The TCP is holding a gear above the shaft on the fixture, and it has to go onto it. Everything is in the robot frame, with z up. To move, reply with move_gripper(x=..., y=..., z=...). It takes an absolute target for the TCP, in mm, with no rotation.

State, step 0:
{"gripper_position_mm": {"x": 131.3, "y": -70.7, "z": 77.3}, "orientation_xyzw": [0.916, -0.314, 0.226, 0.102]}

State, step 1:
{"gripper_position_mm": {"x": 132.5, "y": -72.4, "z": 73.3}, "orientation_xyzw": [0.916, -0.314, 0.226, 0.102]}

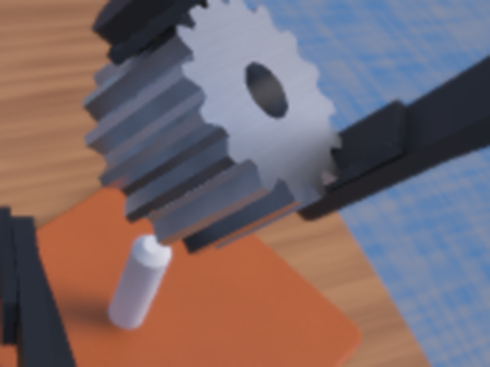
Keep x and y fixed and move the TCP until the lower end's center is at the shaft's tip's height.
move_gripper(x=132.5, y=-72.4, z=40.2)
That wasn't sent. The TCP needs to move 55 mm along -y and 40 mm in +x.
move_gripper(x=172.5, y=-127.4, z=73.3)
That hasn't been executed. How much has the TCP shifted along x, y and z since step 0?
{"x": 1.2, "y": -1.7, "z": -4.0}
